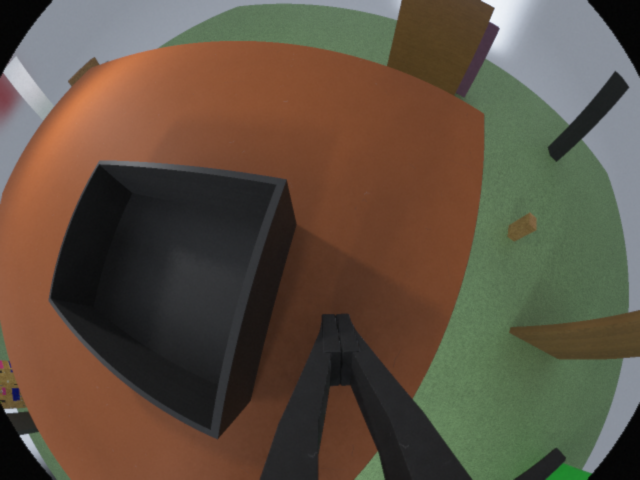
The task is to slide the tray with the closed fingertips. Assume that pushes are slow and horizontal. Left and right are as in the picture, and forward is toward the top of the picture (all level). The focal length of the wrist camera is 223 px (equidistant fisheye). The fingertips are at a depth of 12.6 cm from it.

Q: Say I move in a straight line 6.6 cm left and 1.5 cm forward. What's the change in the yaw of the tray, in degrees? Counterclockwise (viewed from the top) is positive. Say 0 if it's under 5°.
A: 0

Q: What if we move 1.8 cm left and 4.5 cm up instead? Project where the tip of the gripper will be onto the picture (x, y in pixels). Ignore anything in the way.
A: [297, 337]
